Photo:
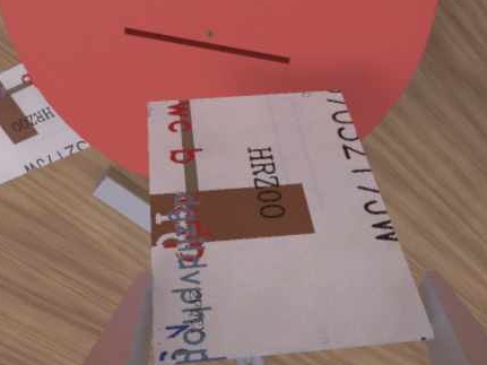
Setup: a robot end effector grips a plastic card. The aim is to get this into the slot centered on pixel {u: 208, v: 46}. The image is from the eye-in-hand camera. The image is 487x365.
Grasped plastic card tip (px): (245, 97)
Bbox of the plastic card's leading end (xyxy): [152, 90, 335, 104]
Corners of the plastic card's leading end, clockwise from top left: (152, 101), (335, 90), (334, 93), (153, 104)
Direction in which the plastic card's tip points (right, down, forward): [-0.12, -0.78, 0.62]
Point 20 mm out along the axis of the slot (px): (205, 70)
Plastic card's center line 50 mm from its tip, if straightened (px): (243, 198)

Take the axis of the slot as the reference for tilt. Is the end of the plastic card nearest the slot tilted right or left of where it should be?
left

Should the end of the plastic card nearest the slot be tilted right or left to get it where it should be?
right

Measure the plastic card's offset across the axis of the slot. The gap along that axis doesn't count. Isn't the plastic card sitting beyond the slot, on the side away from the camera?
No

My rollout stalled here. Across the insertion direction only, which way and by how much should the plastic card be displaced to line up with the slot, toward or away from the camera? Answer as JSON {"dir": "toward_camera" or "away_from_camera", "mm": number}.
{"dir": "away_from_camera", "mm": 2.6}

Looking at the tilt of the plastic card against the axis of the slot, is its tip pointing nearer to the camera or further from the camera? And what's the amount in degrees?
Nearer, 7°

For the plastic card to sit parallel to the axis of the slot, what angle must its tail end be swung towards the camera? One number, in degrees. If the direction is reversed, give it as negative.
+7

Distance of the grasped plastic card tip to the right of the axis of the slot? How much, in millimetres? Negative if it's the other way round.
+12.1

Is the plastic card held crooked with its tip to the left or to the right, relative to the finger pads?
Left

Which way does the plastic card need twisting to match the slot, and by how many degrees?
Clockwise, 10°
